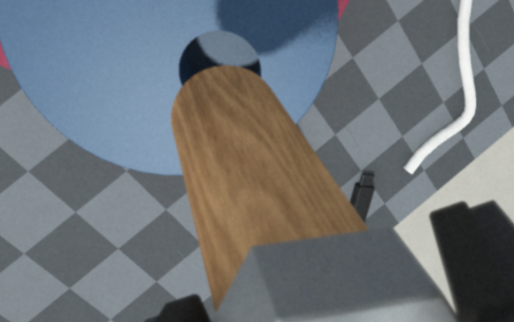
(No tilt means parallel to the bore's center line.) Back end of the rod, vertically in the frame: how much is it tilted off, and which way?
5°, down
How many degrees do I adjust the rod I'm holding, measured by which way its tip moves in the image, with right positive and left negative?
10°
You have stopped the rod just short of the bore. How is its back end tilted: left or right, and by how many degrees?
Right, 10°
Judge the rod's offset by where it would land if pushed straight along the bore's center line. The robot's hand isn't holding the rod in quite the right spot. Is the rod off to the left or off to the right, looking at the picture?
It's off to the right.
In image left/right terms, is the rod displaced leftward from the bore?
No
